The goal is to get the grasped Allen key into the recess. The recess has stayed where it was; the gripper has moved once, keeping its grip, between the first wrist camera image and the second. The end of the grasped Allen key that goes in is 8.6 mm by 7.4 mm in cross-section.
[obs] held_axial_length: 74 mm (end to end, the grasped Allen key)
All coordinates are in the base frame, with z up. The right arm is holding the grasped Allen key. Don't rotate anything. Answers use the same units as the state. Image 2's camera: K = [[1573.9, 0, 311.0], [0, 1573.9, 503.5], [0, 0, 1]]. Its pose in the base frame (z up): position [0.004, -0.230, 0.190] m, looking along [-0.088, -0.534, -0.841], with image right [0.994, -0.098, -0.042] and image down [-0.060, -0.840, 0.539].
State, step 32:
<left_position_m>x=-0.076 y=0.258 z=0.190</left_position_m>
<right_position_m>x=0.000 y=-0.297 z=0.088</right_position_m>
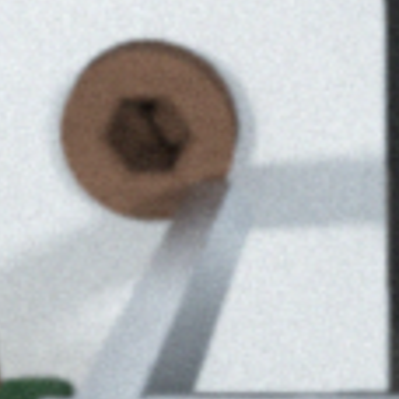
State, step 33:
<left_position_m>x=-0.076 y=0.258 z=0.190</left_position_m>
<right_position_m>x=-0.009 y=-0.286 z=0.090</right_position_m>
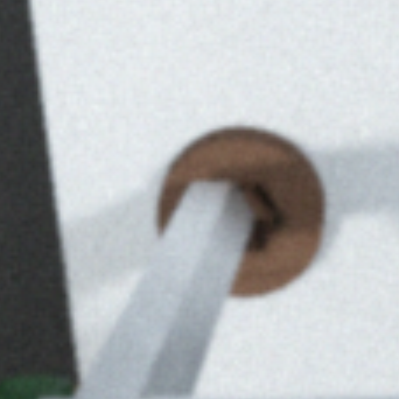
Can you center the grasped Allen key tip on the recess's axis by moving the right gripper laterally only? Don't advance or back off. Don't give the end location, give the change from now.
x=0.002 y=-0.003 z=0.000

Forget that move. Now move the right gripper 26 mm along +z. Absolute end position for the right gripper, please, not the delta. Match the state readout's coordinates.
x=-0.009 y=-0.286 z=0.116
